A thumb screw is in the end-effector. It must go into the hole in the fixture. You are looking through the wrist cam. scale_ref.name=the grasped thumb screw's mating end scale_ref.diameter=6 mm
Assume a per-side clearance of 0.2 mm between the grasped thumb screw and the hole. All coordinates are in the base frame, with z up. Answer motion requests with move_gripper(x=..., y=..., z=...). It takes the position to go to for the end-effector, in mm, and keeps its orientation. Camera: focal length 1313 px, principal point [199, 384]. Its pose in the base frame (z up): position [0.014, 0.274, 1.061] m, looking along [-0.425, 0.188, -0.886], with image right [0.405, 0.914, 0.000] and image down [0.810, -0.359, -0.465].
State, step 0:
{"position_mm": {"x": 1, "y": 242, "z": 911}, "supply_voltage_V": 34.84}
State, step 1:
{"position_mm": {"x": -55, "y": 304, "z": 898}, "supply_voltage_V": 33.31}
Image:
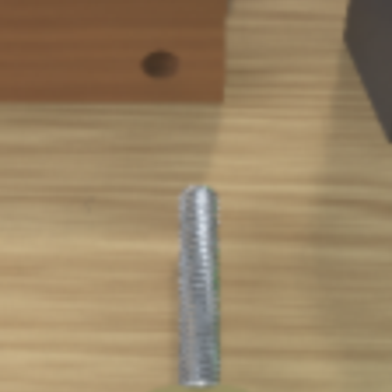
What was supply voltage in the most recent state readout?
33.31 V

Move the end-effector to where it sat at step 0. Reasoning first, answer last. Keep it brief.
Now at {"x": -55, "y": 304, "z": 898}
Move by {"x": 56, "y": -62, "z": 13}
x: -55 + 56 = 1
y: 304 - 62 = 242
z: 898 + 13 = 911
Answer: move_gripper(x=1, y=242, z=911)

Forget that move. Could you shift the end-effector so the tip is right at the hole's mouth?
move_gripper(x=-78, y=308, z=900)
